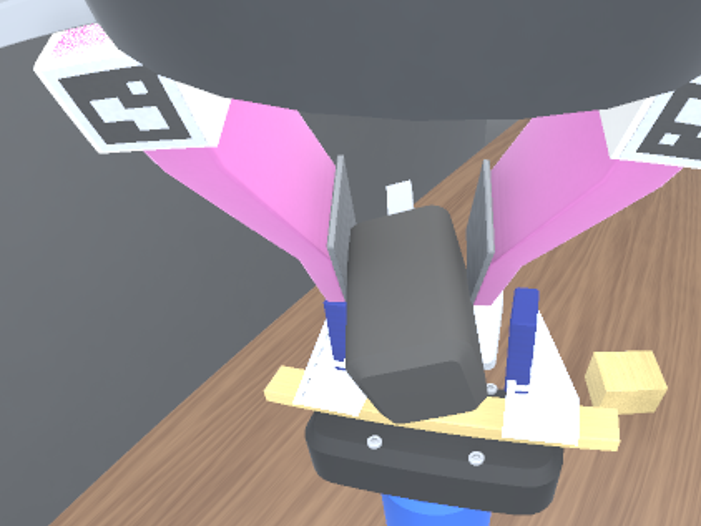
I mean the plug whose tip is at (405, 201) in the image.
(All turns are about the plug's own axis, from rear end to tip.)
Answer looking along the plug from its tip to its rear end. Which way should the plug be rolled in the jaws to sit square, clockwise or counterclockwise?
counterclockwise
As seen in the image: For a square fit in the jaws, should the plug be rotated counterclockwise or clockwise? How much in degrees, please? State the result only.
clockwise, 17 degrees
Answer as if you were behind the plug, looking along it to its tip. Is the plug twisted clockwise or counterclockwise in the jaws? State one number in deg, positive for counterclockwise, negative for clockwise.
17
